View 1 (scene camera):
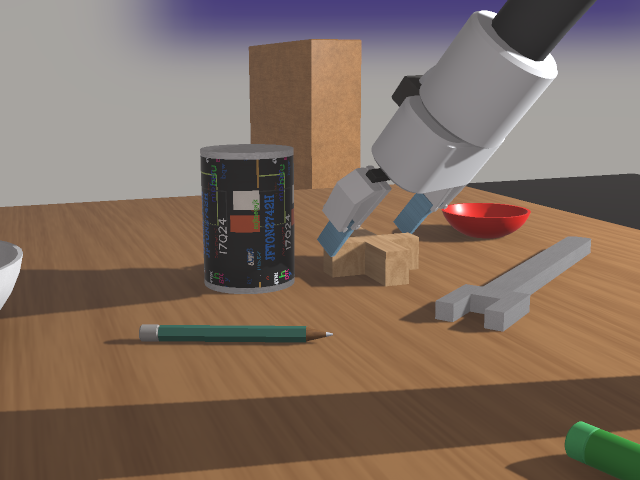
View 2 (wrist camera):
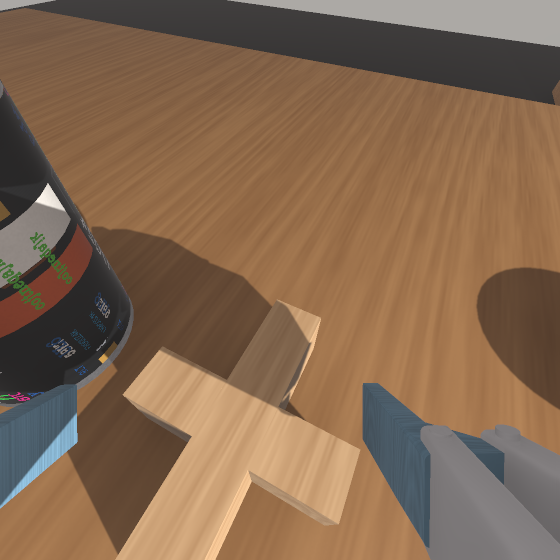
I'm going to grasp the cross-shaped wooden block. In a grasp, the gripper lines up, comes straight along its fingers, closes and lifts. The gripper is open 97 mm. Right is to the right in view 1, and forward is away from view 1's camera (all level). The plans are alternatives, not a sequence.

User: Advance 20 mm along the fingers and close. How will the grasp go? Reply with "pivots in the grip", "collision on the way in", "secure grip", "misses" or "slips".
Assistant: secure grip

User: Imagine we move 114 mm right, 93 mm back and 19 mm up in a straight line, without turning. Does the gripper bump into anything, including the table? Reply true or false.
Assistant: false

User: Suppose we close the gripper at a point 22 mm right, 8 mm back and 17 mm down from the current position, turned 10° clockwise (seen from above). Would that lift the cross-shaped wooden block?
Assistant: Yes.

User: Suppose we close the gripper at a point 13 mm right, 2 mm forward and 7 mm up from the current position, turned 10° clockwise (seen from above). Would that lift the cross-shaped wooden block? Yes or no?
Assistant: No

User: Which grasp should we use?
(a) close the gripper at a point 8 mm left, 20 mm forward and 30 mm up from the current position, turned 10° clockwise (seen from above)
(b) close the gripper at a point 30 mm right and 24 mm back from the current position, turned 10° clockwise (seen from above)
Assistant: (b)

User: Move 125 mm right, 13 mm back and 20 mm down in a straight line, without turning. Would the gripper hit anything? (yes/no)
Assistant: yes
